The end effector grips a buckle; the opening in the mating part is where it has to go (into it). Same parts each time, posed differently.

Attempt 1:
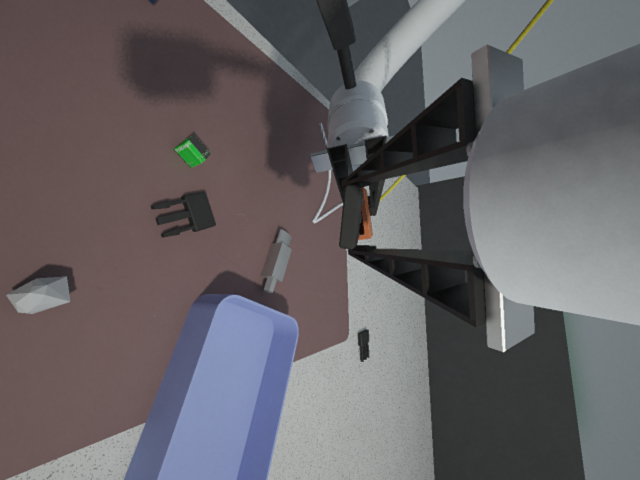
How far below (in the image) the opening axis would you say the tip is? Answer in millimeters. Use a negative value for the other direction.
3
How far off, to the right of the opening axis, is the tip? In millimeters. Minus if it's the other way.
1
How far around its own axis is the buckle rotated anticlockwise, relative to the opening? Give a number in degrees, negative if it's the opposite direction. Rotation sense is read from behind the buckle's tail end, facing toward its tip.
-14
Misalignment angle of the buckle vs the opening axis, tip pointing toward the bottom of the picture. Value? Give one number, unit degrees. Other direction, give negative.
1
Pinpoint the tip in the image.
(357, 218)
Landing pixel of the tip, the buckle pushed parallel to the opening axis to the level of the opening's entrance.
(358, 218)
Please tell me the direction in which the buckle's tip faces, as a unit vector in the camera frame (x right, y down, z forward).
[0.22, -0.07, 0.97]

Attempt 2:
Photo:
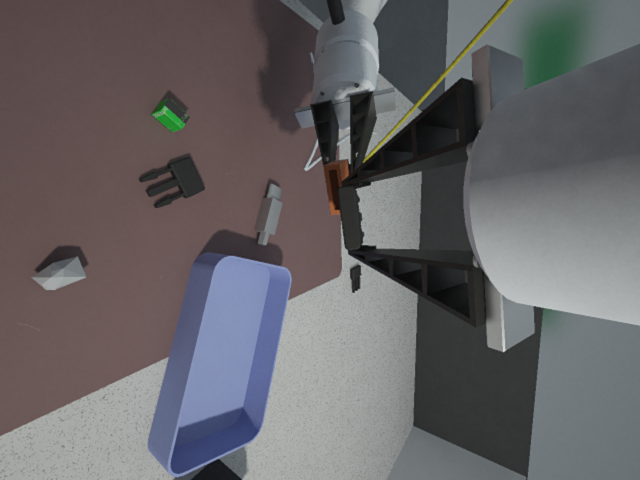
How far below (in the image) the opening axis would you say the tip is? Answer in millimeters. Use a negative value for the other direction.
15
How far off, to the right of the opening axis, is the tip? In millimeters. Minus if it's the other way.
21
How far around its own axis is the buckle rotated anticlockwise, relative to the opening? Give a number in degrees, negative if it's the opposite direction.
2
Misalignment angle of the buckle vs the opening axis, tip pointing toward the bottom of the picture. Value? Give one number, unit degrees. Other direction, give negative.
16
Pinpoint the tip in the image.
(358, 217)
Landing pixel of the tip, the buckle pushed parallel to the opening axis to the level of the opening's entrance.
(361, 210)
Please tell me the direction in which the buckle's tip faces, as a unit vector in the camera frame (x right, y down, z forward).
[0.24, -0.09, 0.97]

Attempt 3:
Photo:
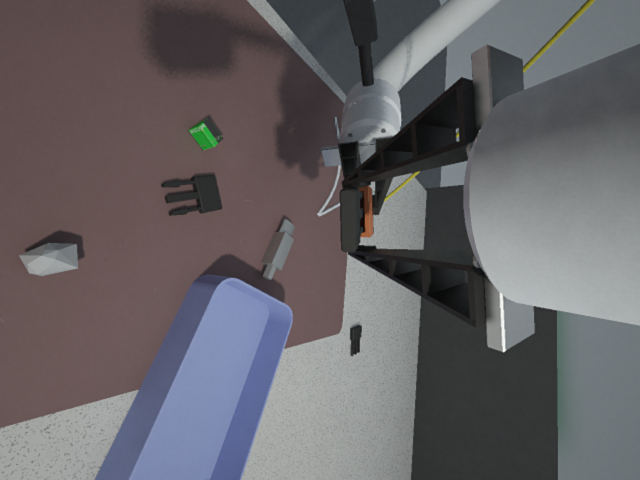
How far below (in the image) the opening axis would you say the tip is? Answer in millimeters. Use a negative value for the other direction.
0
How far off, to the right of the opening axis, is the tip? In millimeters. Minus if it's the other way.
0
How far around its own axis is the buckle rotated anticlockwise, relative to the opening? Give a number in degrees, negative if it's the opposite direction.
-2
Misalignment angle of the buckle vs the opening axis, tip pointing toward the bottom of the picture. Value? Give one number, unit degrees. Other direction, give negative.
-6
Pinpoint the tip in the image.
(358, 212)
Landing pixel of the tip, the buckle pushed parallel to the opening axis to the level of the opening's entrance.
(360, 212)
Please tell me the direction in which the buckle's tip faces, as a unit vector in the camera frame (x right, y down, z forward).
[0.25, -0.19, 0.95]
